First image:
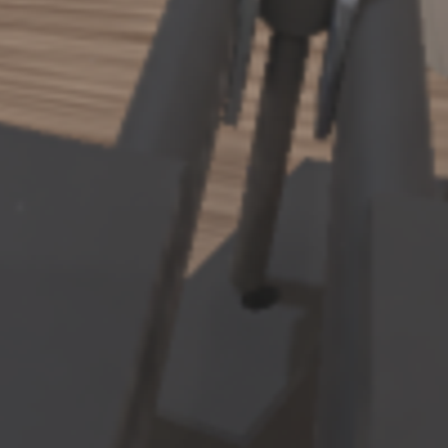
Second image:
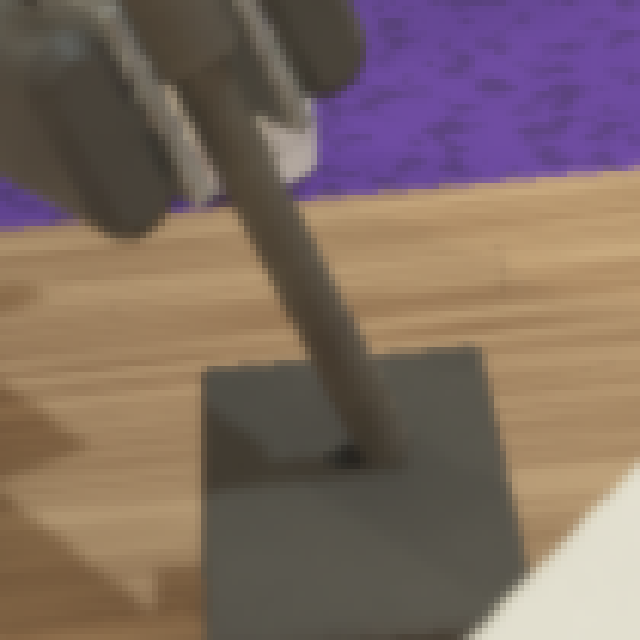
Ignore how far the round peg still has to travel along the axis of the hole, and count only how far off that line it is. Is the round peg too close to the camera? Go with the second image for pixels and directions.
Yes.

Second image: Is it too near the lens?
Yes

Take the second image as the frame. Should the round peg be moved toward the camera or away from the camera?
away from the camera

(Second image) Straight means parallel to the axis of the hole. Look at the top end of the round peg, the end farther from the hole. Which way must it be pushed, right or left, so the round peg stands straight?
Right

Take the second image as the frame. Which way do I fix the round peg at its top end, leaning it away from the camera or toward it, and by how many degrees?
Away from the camera, 10°

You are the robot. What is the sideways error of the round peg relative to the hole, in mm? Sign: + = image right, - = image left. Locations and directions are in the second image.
+4 mm

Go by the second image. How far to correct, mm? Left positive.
4 mm
